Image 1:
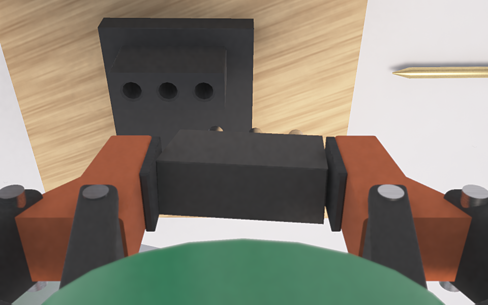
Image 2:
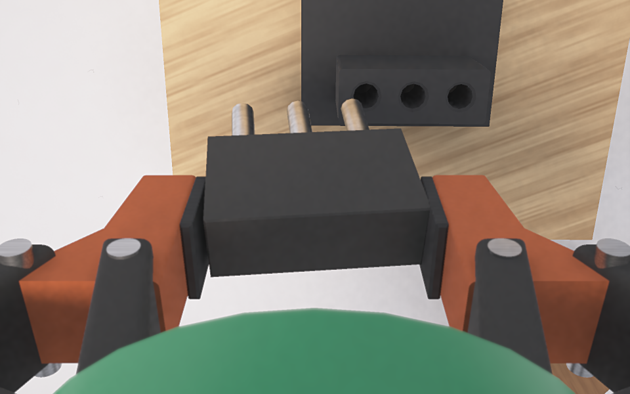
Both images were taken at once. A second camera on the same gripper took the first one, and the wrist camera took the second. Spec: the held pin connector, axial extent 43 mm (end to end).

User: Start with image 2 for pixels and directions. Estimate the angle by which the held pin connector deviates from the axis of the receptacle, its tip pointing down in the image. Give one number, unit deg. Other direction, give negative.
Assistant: -17
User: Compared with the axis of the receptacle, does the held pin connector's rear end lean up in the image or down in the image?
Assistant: Down
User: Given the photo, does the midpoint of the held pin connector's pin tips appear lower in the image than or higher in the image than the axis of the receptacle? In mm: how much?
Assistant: 2.2 mm higher
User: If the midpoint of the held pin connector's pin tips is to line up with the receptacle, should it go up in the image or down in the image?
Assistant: Down
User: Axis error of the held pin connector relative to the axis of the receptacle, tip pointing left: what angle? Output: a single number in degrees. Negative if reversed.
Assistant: 6
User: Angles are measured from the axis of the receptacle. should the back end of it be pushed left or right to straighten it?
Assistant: left
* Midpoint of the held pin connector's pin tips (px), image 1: (255, 135)
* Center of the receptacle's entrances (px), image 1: (167, 91)
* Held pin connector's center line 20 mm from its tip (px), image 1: (249, 157)
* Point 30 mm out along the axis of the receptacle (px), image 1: (154, 143)
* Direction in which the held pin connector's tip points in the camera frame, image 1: [0.10, -0.33, 0.94]
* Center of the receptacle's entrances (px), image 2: (413, 96)
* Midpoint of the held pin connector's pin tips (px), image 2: (297, 110)
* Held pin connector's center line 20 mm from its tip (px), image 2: (305, 163)
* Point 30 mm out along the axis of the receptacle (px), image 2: (433, 128)
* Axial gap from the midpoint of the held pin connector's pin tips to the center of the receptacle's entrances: 22.6 mm
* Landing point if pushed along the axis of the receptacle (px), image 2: (299, 88)
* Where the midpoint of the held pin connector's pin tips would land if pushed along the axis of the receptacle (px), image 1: (254, 97)
